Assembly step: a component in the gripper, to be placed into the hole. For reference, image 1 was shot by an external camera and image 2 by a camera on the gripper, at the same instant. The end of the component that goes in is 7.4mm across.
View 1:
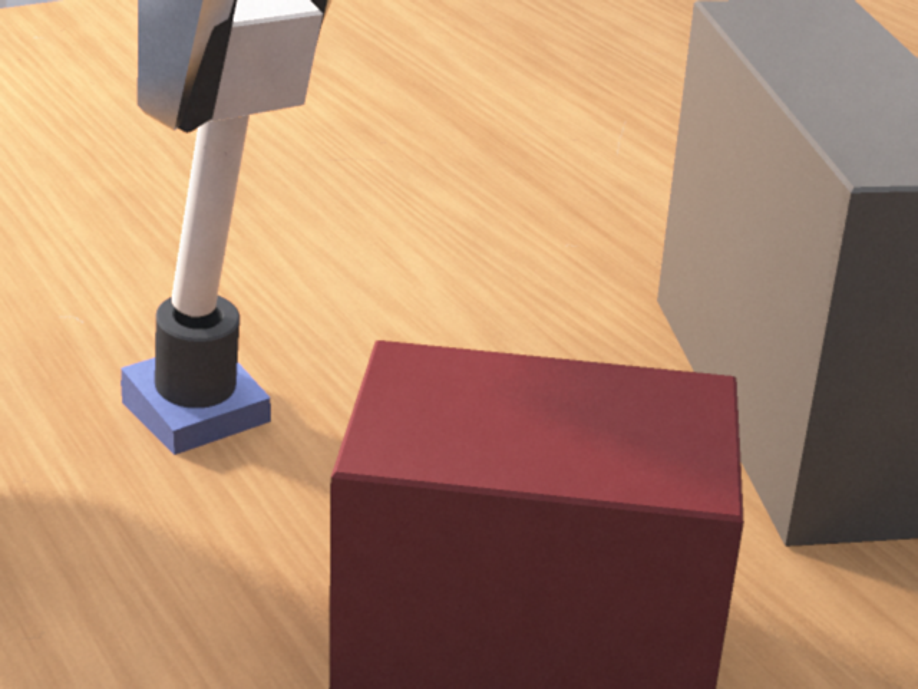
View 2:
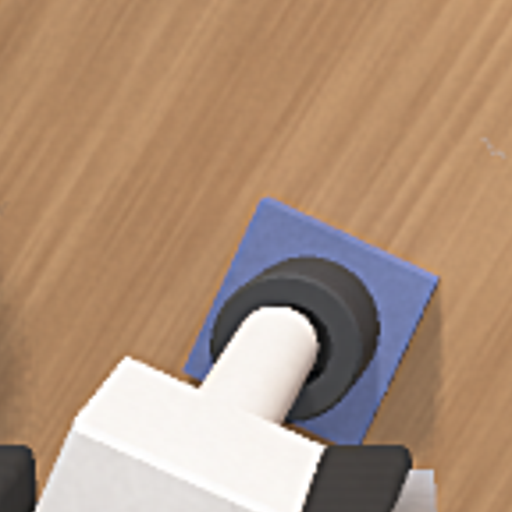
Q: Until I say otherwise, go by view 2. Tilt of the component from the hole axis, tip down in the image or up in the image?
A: Up

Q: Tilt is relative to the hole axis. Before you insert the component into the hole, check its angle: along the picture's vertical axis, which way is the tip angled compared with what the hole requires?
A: Up
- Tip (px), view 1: (193, 306)
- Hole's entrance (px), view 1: (198, 314)
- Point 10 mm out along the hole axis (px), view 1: (200, 265)
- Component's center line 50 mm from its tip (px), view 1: (235, 51)
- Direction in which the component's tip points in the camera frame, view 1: [-0.23, 0.74, 0.63]
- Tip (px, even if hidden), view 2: (279, 342)
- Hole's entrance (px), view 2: (285, 349)
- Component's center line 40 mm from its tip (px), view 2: (196, 479)
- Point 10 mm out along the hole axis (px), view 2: (268, 365)
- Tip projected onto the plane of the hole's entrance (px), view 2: (281, 340)
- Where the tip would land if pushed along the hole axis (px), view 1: (192, 313)
